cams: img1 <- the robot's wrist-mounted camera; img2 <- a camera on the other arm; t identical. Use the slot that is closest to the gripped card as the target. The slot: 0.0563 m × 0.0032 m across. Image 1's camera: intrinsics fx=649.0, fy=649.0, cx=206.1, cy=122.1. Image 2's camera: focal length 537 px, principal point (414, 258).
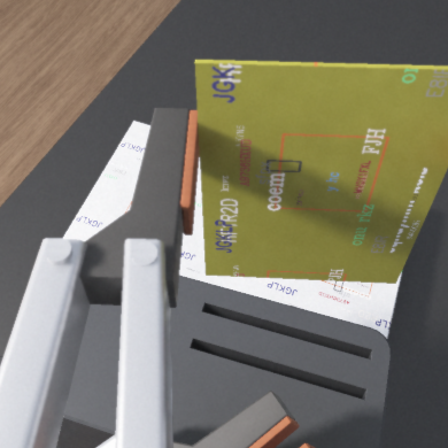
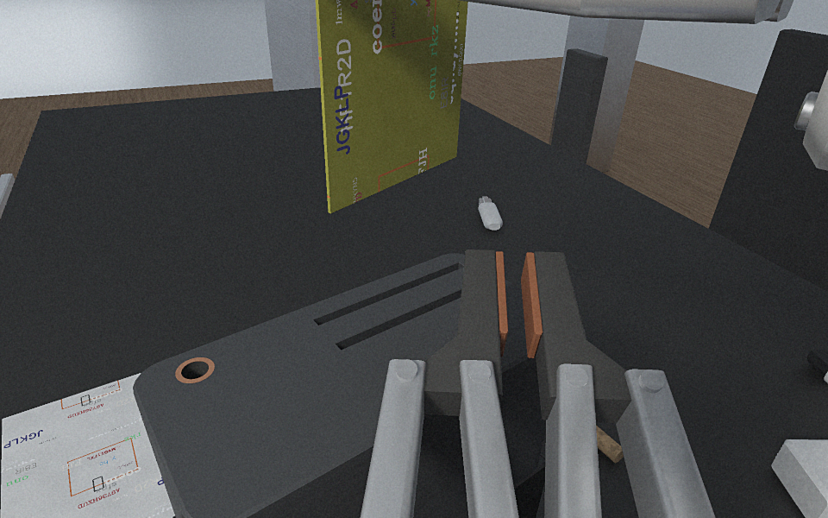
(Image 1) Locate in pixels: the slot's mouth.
(285, 330)

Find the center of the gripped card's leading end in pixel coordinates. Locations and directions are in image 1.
(299, 278)

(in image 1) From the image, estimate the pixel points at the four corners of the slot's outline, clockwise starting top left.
(205, 302), (372, 349), (370, 359), (202, 311)

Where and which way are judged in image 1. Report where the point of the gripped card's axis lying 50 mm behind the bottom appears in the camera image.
(319, 177)

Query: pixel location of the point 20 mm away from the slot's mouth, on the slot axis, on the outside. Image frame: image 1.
(290, 303)

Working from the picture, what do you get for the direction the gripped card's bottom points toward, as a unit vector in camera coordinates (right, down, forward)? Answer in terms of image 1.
[0.02, 0.64, 0.77]

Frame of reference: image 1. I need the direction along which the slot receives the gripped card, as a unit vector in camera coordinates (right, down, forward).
[0.02, 0.64, 0.77]

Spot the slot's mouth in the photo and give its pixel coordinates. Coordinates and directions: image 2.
(395, 290)

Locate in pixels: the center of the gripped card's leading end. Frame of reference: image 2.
(399, 182)

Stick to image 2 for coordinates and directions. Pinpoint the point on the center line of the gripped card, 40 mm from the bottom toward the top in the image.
(402, 31)

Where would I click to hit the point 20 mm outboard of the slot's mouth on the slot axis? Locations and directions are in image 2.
(395, 235)

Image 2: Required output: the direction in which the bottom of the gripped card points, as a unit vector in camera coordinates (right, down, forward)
[-0.03, 0.85, 0.53]

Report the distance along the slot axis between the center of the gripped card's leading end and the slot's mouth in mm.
37 mm

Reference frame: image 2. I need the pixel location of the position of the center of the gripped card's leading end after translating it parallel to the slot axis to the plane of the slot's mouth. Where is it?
(398, 288)

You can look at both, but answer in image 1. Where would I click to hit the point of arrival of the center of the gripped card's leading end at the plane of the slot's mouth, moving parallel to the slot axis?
(289, 329)

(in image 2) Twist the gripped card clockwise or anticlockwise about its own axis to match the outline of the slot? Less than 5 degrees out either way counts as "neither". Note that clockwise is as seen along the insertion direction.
clockwise

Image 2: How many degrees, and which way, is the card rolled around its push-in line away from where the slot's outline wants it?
14° counterclockwise.

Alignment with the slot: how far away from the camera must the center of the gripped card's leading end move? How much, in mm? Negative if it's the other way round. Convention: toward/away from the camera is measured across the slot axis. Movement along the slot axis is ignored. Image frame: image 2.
-1

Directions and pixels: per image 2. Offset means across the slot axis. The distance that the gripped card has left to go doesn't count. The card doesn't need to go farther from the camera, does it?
No, it doesn't.
